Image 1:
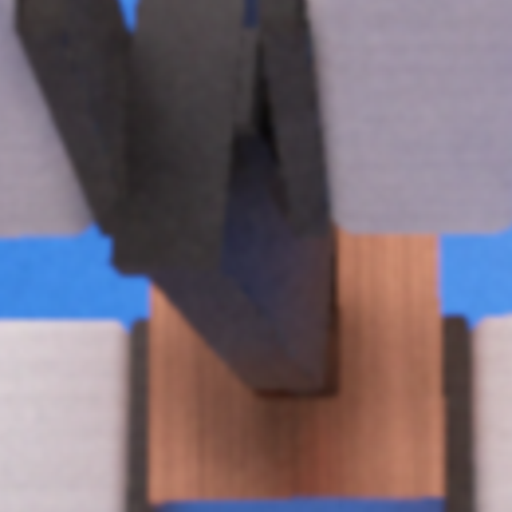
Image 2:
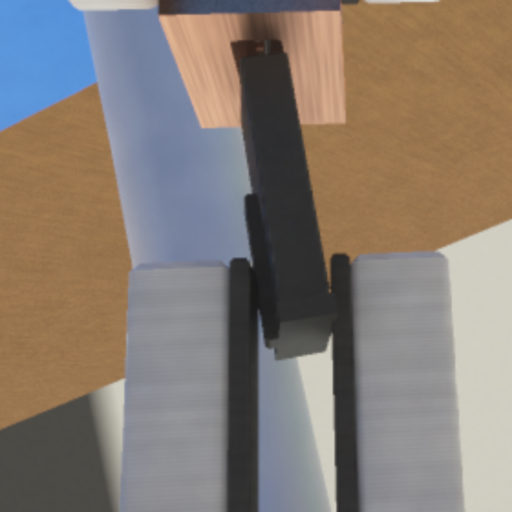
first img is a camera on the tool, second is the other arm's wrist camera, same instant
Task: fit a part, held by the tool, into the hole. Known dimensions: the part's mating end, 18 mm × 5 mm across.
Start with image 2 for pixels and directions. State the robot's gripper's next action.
Swing the part's back end 8.5° left, pivoting on its tip. Turn it 5.6° counterclockwise, as seen from its back end. Then slide it straight in.
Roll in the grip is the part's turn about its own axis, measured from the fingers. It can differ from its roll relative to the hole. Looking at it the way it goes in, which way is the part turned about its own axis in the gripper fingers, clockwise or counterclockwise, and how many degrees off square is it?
5.6° clockwise
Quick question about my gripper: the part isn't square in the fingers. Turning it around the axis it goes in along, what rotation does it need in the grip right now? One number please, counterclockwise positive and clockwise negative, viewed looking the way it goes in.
5.6°
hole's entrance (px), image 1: (294, 252)
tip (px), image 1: (295, 245)
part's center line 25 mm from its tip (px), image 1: (197, 97)
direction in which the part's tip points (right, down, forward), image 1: [0.08, 0.17, 0.98]
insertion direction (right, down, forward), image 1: [-0.07, 0.17, 0.98]
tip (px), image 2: (262, 88)
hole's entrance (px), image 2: (263, 75)
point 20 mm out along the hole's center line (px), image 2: (264, 251)
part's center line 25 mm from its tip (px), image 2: (299, 309)
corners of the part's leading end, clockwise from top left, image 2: (239, 55), (287, 49), (283, 116), (240, 122)
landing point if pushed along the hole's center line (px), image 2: (262, 75)
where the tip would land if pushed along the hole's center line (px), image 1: (296, 253)
